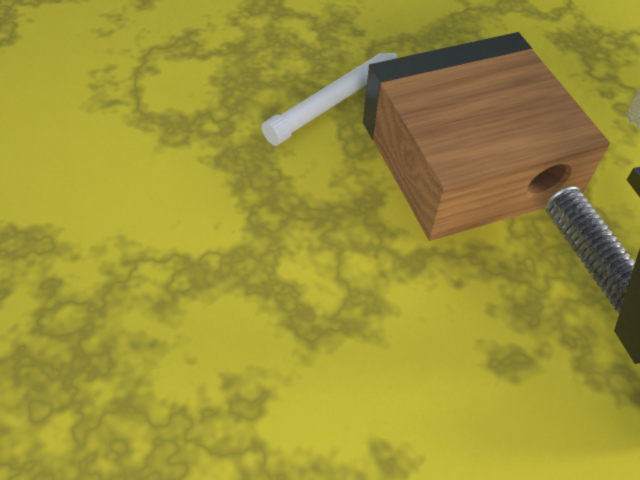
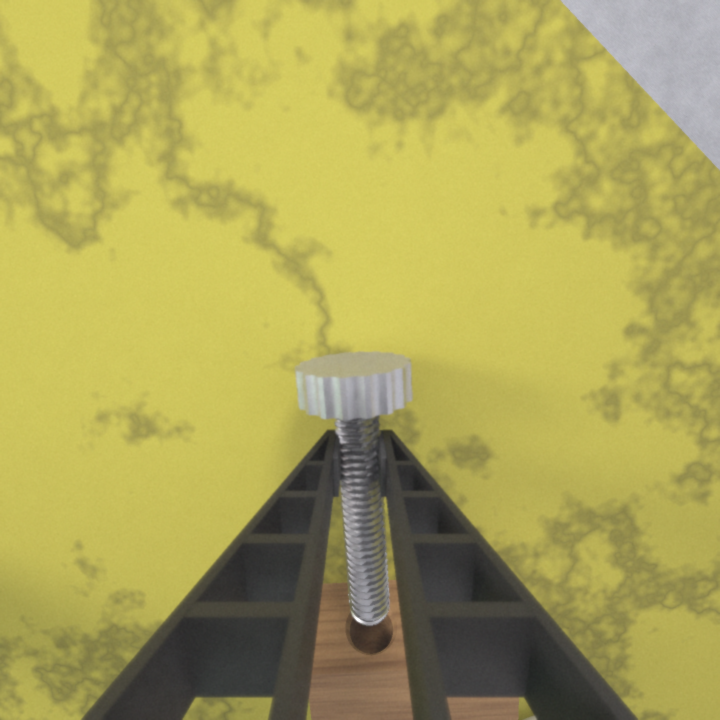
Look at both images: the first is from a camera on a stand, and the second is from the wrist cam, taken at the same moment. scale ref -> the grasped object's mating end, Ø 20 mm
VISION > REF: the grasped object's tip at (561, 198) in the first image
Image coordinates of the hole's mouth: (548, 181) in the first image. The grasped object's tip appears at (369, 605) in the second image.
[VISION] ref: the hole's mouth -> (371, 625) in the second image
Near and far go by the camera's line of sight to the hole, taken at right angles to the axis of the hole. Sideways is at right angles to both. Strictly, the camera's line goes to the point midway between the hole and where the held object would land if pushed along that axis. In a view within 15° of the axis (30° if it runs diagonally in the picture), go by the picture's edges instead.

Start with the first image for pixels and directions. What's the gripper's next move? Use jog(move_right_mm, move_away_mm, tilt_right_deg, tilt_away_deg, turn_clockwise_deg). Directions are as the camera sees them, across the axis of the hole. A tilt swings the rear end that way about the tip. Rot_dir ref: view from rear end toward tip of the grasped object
jog(-0.2, 0.2, 0, 0, 0)

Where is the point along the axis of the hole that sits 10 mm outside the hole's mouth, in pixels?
(559, 195)

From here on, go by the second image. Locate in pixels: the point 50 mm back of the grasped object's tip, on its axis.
(363, 514)

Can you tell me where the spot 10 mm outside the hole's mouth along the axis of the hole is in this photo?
(369, 608)

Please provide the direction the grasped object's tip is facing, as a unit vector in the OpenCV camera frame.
[0.06, 0.98, 0.18]

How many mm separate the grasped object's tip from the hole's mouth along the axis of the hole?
12.1 mm

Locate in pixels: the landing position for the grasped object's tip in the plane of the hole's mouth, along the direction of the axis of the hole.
(371, 626)

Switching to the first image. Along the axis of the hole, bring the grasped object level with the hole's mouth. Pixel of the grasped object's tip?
(548, 181)
